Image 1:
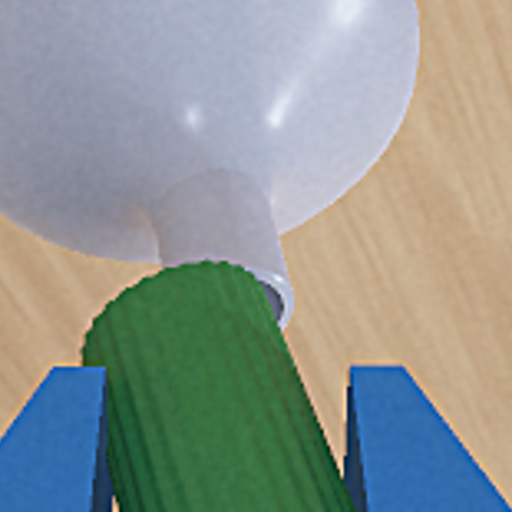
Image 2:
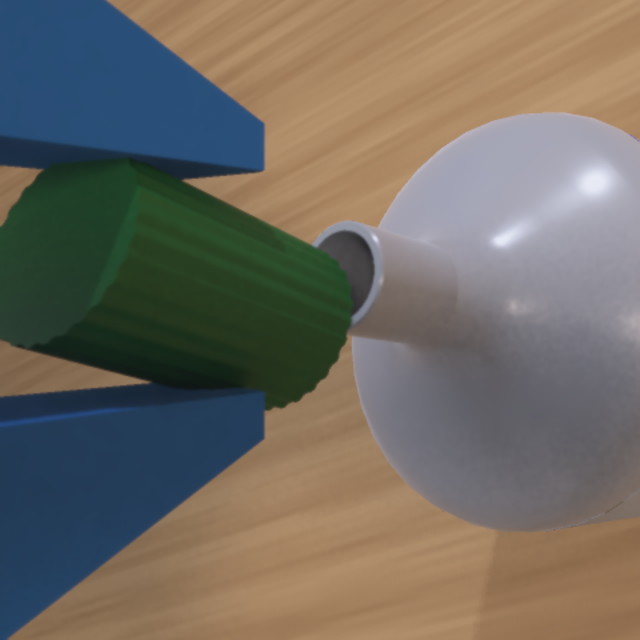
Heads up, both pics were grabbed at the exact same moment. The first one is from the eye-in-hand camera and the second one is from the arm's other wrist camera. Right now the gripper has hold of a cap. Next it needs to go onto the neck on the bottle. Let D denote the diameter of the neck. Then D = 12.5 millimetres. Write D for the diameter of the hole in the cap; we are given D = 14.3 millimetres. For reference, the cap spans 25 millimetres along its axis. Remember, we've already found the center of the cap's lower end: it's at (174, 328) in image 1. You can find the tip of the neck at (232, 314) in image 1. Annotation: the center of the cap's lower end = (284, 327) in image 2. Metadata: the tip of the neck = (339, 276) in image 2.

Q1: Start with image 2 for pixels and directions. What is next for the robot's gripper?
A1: Tilt the cap's back end 10° down in the image, pivoting on its leading end. Shift the cap 6.4 mm up in the image and 2.9 mm toward the camera. Then push it straight on.

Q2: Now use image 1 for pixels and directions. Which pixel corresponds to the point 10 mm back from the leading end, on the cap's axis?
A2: (208, 430)

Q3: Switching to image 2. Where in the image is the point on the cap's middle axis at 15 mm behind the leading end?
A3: (164, 281)

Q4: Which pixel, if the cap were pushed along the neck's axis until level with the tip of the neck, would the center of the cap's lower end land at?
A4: (308, 330)

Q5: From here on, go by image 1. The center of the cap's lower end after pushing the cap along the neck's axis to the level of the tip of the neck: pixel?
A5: (170, 298)

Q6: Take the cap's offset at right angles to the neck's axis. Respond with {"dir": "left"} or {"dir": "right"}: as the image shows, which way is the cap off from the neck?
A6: {"dir": "left"}

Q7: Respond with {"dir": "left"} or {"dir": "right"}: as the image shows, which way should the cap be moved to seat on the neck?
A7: {"dir": "right"}

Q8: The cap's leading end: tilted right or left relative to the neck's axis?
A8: Left

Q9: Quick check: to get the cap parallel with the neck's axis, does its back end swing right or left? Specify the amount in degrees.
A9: 9° left
